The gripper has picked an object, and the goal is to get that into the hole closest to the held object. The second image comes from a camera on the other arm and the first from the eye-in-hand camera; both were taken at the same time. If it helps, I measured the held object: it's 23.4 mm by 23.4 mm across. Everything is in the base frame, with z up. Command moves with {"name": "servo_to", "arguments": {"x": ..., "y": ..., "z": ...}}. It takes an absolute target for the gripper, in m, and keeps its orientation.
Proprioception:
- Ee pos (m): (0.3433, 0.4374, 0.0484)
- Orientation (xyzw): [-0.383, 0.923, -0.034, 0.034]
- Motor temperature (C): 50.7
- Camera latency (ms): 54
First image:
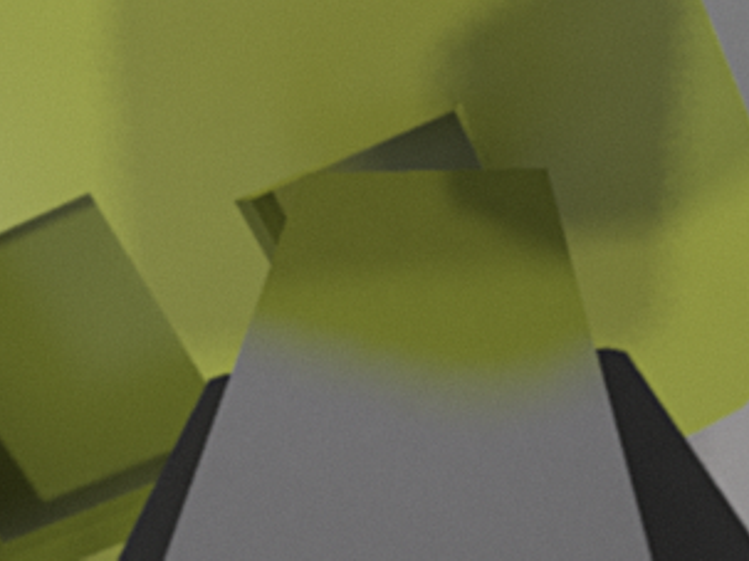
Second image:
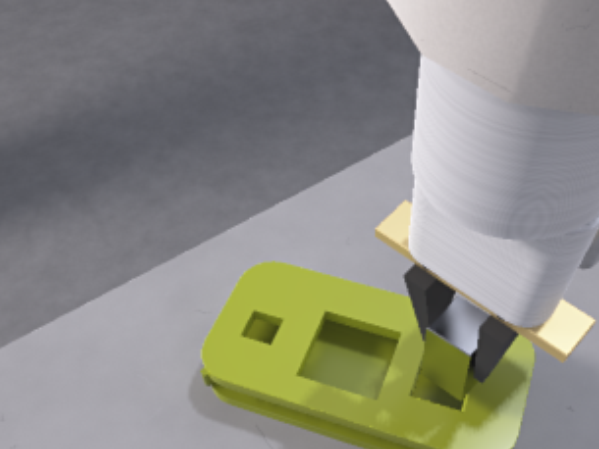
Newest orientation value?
[-0.383, 0.923, -0.034, 0.034]
